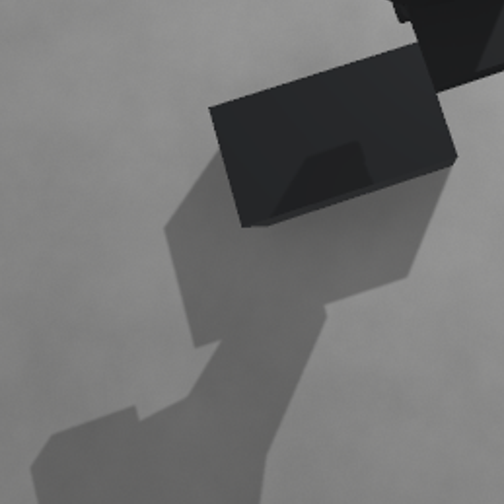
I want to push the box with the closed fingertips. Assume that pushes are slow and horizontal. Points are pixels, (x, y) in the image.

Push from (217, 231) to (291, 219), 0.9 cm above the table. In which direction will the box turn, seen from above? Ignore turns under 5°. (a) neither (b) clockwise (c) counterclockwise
c

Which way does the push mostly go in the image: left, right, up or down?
right
